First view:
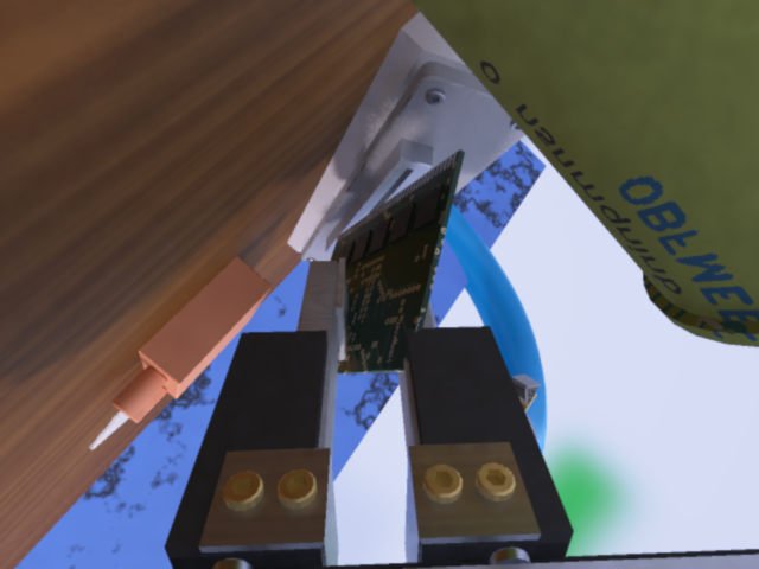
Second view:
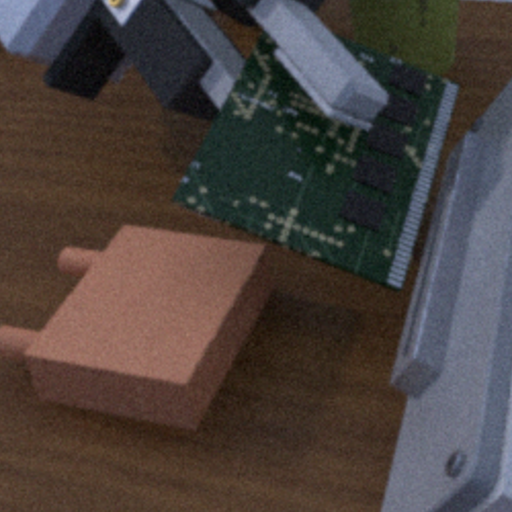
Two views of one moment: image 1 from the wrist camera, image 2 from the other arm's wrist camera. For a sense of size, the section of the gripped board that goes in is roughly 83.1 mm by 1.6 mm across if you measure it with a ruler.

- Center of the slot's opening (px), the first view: [366, 218]
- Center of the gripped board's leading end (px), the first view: [387, 202]
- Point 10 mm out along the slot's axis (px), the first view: [364, 242]
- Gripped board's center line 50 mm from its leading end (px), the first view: [346, 343]
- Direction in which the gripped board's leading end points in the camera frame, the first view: [0.26, -0.91, 0.33]
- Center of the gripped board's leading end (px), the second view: [433, 178]
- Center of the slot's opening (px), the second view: [433, 240]
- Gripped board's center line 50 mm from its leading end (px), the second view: [261, 109]
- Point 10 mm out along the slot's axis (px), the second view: [400, 220]
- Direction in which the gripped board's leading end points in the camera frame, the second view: [0.93, 0.37, 0.04]
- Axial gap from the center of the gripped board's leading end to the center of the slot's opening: 4 mm
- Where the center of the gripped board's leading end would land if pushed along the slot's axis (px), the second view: [446, 186]
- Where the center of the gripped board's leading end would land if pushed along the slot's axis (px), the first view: [388, 191]
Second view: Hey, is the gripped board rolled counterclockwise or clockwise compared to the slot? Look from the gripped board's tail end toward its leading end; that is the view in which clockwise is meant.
Clockwise
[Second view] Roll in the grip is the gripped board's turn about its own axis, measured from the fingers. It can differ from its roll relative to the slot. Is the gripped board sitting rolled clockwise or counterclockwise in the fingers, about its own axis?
Clockwise
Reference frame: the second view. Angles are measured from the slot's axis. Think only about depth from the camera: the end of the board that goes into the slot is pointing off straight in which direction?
Toward the camera
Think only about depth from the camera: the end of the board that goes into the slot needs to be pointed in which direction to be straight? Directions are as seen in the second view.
Away from the camera
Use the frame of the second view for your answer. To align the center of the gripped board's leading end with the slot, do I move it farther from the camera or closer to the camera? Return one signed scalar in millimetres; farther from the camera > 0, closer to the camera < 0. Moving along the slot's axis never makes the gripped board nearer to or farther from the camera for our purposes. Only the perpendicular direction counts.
-21
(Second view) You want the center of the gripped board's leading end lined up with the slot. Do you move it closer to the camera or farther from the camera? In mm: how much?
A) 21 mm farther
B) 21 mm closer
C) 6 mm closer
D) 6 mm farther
B
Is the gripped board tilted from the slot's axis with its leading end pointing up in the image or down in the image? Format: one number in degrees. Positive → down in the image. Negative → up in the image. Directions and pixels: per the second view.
-9
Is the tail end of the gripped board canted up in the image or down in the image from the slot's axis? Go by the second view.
Down
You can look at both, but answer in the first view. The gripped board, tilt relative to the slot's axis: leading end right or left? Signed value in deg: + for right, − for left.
+10
